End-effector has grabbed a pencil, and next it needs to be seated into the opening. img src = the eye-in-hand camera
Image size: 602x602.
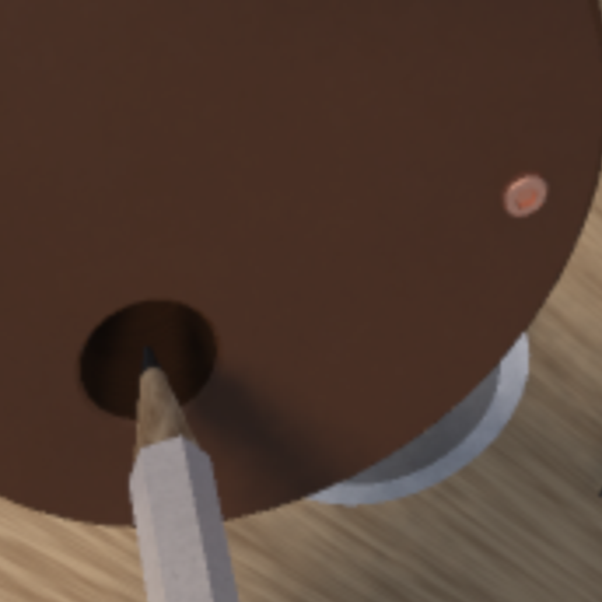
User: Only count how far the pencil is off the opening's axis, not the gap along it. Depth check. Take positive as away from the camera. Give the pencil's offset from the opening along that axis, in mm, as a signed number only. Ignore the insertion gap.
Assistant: -3
